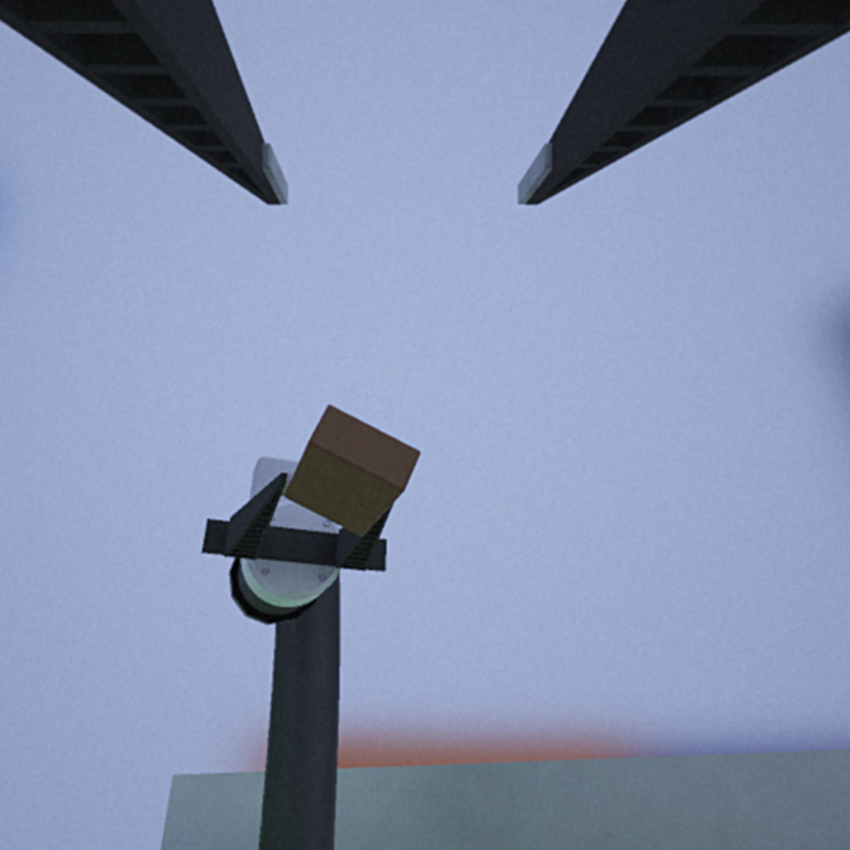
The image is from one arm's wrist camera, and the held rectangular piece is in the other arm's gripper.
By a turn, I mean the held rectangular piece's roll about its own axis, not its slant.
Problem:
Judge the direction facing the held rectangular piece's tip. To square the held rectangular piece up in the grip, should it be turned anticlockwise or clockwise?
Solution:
Anticlockwise

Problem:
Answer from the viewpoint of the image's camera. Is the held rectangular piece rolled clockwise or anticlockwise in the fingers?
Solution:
Clockwise

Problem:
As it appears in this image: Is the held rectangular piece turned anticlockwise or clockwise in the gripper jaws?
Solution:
Clockwise
